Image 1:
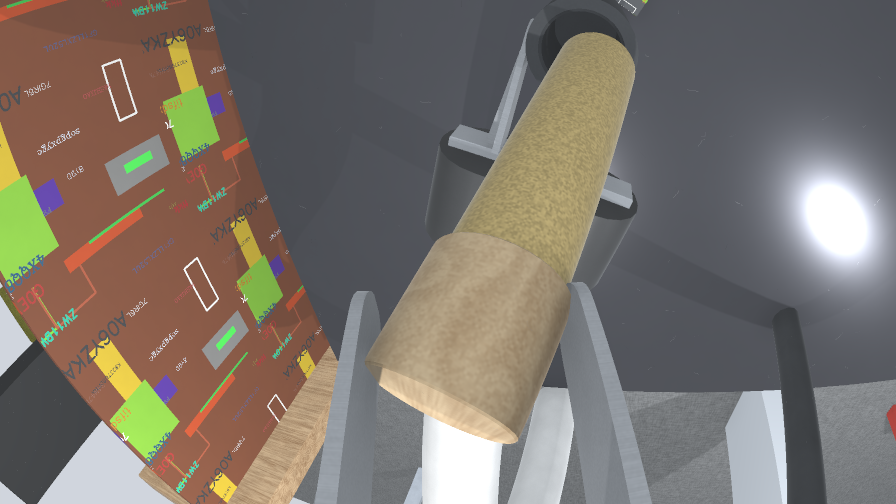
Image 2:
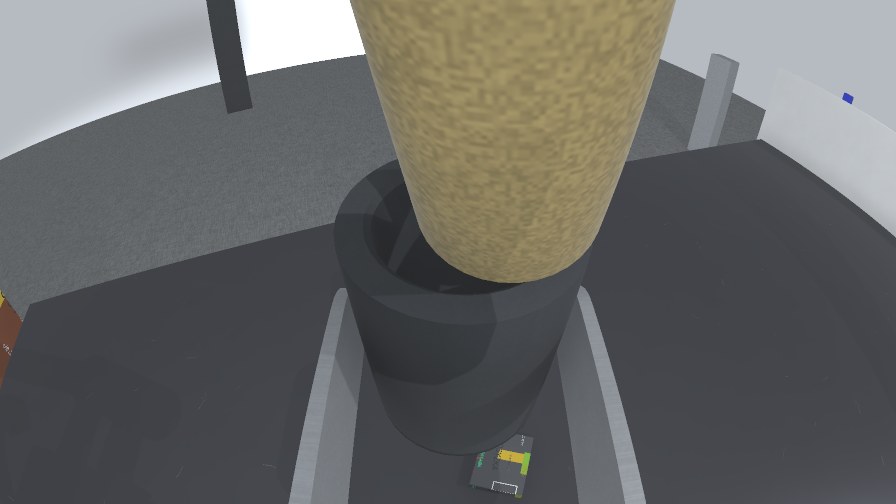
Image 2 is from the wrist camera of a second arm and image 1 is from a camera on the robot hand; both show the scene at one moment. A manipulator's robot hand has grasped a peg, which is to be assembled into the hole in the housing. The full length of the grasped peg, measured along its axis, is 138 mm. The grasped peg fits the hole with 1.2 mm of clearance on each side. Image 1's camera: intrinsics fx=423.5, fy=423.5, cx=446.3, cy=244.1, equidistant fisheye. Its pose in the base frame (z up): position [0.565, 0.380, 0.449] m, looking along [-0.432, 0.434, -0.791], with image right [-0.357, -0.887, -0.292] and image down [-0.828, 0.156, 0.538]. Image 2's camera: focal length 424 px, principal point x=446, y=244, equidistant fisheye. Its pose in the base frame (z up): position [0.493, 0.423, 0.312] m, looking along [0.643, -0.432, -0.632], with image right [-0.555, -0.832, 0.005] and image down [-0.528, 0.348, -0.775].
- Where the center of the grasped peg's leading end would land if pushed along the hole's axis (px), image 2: x=505, y=226
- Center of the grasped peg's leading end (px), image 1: x=596, y=67
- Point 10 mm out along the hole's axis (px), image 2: x=464, y=170
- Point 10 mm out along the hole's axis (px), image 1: x=580, y=56
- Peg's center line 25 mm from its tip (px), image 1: x=582, y=99

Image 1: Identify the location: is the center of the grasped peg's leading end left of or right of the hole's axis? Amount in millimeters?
7 mm right

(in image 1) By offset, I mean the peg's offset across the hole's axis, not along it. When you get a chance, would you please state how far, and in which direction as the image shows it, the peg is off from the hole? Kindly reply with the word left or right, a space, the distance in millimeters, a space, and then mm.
right 7 mm
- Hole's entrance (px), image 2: x=463, y=215
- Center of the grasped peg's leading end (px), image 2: x=509, y=194
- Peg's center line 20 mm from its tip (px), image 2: x=511, y=106
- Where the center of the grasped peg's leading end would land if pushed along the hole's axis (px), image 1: x=596, y=63
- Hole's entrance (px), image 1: x=581, y=51

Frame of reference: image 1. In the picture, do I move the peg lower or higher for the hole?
Move it higher in the picture.

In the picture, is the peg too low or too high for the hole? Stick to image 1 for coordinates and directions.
It's too low in the picture.

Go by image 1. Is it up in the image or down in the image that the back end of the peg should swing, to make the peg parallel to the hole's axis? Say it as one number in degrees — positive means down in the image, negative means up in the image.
-15.9

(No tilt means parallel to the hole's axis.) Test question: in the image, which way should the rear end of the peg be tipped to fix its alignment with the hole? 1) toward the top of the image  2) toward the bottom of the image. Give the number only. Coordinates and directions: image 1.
1

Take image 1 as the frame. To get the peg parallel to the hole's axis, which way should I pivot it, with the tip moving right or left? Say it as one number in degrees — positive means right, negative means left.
-8.5

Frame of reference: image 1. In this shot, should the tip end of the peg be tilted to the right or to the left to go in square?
It should be tilted to the left.

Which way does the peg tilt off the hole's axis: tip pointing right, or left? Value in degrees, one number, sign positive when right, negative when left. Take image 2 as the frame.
3.7

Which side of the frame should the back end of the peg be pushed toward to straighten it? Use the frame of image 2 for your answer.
Right

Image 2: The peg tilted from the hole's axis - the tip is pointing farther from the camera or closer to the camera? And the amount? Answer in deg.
17.7 degrees farther
